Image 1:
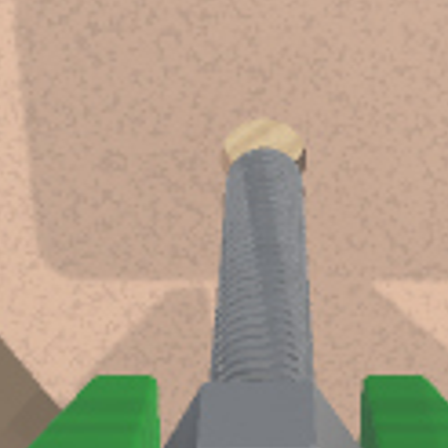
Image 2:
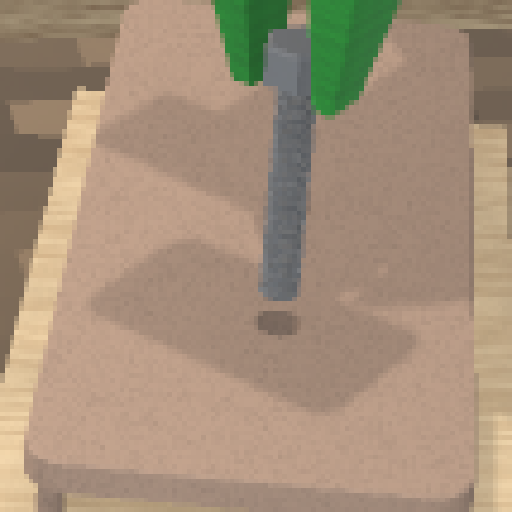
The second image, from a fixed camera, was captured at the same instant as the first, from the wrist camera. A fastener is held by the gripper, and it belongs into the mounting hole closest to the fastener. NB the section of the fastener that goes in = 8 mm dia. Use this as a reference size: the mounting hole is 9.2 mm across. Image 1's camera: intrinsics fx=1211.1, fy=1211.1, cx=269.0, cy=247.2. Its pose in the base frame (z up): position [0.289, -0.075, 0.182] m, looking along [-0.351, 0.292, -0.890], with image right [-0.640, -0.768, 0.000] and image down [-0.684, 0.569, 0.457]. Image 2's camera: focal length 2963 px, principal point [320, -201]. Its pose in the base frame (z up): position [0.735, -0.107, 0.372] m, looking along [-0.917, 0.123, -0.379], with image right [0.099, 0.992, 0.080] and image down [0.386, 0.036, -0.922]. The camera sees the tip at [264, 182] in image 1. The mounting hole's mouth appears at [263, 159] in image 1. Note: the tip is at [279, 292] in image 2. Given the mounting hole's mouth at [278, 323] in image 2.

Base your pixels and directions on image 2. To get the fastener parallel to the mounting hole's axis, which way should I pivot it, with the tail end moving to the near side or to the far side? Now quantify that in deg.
0°
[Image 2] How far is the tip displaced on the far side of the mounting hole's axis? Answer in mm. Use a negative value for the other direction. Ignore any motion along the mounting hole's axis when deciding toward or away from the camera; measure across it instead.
0
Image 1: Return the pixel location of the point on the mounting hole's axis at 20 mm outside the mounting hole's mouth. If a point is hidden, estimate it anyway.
[262, 244]
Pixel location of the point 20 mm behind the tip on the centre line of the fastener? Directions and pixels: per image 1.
[263, 275]
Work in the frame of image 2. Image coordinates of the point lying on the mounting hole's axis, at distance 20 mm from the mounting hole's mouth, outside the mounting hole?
[286, 232]
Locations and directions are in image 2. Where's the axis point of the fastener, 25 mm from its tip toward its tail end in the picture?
[289, 178]
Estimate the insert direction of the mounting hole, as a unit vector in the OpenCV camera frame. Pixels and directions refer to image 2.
[-0.08, 0.92, 0.38]
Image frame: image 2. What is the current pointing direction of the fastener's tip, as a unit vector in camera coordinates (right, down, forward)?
[-0.08, 0.92, 0.38]
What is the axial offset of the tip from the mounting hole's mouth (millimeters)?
7
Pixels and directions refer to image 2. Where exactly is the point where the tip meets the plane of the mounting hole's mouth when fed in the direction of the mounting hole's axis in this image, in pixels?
[276, 323]
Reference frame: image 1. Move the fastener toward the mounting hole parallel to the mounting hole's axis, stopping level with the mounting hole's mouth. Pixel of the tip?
[264, 155]
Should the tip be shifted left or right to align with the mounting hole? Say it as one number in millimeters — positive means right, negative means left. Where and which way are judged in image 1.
0
